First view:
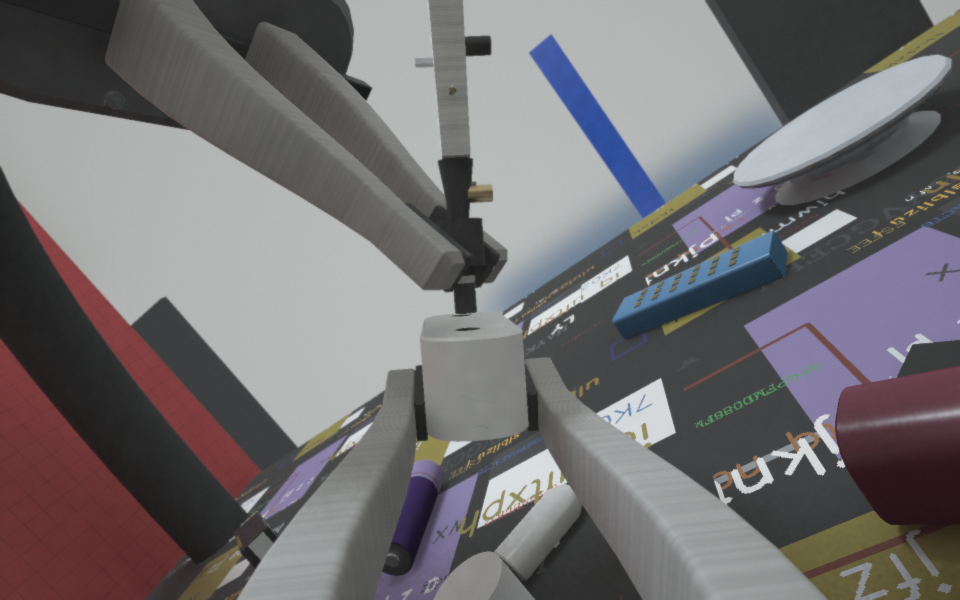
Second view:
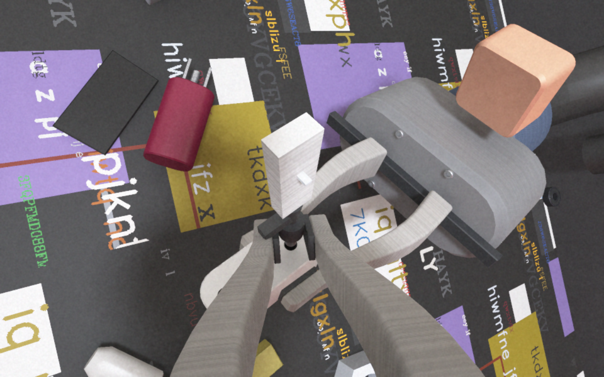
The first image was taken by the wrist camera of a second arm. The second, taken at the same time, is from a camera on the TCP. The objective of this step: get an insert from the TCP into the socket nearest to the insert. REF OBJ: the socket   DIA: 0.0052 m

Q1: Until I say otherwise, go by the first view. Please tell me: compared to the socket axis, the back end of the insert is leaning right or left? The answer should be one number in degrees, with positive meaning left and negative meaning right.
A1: 0
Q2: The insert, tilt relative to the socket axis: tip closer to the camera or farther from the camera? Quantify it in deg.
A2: 0°
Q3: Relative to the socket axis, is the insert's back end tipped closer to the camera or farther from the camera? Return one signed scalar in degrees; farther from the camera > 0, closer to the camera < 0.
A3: 0
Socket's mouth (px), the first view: (467, 329)
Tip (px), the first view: (466, 312)
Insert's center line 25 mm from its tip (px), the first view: (457, 193)
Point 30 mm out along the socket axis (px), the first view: (457, 186)
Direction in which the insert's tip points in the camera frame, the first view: [0.07, 1.00, 0.07]
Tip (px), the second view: (290, 241)
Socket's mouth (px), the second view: (290, 244)
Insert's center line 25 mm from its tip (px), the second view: (291, 212)
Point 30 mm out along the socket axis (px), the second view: (291, 209)
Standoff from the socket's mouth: 3.5 mm
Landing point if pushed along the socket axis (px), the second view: (290, 244)
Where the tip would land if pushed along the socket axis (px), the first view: (467, 329)
